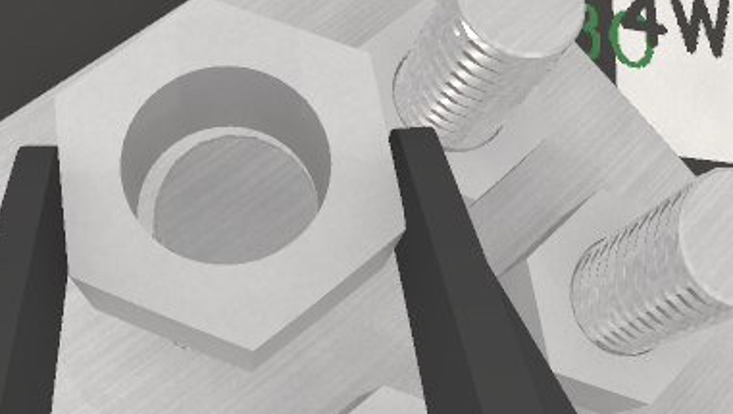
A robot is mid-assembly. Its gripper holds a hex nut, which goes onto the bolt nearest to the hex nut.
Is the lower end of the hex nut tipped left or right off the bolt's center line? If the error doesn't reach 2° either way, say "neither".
right
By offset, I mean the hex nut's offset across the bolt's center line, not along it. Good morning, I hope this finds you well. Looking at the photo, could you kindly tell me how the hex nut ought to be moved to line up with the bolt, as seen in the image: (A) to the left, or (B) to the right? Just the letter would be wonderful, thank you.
B
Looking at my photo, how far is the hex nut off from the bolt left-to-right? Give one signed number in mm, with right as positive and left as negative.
-1.4 mm
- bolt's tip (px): (238, 211)
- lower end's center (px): (228, 210)
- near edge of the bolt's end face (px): (215, 283)
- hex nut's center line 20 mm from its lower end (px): (225, 163)
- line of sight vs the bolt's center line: 17°
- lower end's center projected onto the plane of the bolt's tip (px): (225, 219)
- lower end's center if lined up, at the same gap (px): (241, 202)
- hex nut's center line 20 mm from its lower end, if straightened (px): (242, 163)
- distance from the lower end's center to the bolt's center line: 2.3 mm
